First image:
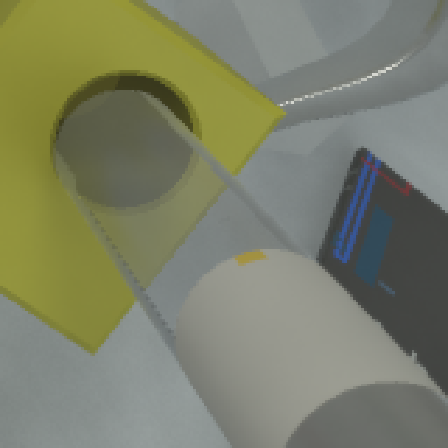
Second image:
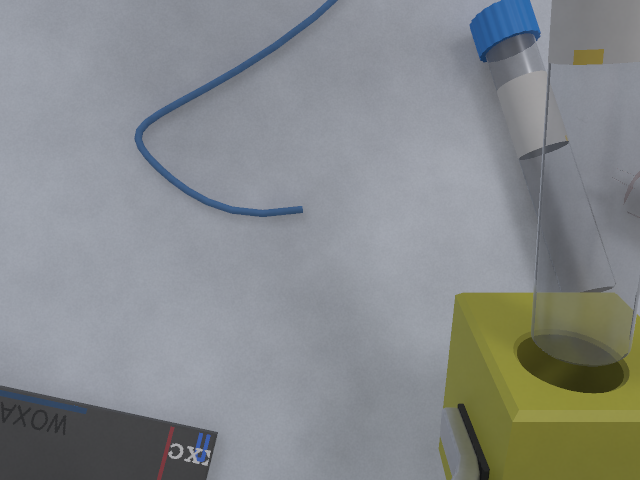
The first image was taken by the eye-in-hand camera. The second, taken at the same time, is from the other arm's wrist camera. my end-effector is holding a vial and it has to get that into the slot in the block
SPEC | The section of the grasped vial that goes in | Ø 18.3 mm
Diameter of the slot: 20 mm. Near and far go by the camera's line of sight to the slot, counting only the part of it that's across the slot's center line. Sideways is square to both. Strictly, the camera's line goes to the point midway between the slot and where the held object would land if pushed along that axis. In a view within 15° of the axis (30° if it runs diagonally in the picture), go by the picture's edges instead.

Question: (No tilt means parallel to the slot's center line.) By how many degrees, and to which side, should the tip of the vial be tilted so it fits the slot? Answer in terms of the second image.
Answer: 5° to the left
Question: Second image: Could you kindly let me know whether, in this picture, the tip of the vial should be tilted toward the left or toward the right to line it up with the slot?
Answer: The tip should be tilted toward the left.
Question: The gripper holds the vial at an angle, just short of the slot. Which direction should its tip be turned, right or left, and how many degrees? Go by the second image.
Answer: Left, 5 degrees
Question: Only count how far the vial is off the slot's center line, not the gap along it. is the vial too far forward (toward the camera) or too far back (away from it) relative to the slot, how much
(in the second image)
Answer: too far back, 1.8 mm
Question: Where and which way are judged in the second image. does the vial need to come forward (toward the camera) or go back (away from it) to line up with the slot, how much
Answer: forward, 1.8 mm
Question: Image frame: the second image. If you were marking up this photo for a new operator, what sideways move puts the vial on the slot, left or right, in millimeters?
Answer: Left, 1.1 mm
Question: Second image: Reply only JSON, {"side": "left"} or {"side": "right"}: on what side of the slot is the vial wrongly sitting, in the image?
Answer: {"side": "right"}
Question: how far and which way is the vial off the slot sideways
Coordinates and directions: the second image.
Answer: 1.1 mm right
